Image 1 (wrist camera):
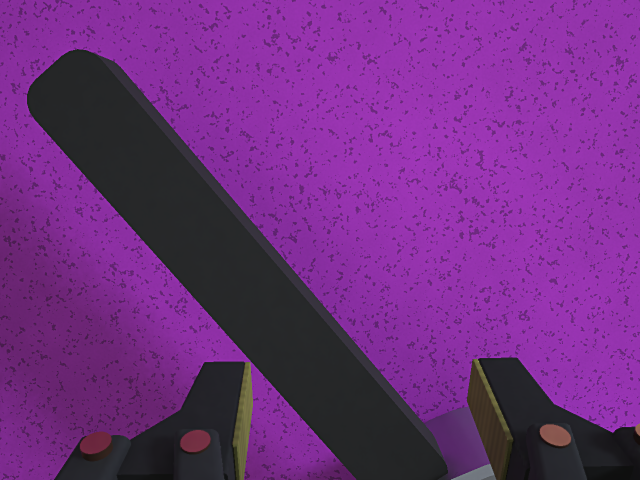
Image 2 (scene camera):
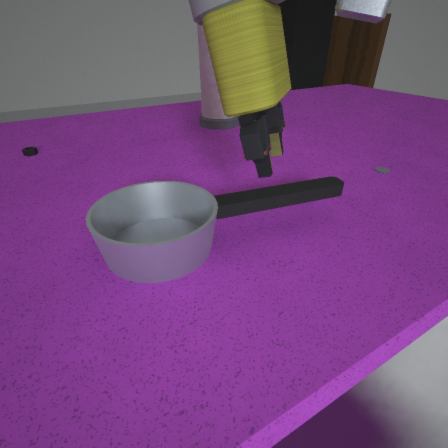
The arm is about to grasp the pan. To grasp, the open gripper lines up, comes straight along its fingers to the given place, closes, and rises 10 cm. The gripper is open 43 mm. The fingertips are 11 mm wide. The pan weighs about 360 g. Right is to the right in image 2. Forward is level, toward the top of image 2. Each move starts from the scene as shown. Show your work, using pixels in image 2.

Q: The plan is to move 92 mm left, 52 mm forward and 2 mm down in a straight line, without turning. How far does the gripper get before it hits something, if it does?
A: Path of the gripper's tip: [272, 164] to [177, 147]
Height above the table: 76 mm to 74 mm
Nothing is in the way.
Answer: All the way

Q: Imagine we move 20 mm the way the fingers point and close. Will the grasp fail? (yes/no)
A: Open fingertips: [271, 194] and [280, 175]
Their height above the table: 57 mm
Way in: clear.
Between the pads: nothing. They close 16 mm short of it.
Answer: yes

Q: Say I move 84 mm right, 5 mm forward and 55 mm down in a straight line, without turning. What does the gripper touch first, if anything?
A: Path of the gripper's tip: [272, 164] to [350, 213]
Height above the table: 76 mm to 21 mm
After 64 mm, a finger hits the pan at [320, 187].
Answer: The pan

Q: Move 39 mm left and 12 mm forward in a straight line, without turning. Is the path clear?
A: Path of the gripper's tip: [272, 164] to [228, 159]
Height above the table: 76 mm to 76 mm
Nothing is in the way.
Answer: Yes.

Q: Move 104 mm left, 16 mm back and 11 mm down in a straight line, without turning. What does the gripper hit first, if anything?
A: Path of the gripper's tip: [272, 164] to [154, 183]
Height above the table: 76 mm to 65 mm
Nothing is in the way.
Answer: Nothing
